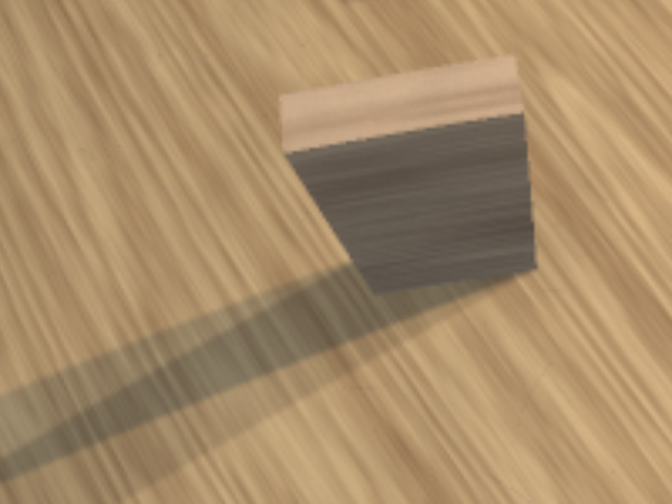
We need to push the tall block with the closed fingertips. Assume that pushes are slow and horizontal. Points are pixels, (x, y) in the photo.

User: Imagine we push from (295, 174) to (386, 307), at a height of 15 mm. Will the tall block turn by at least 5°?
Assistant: Yes
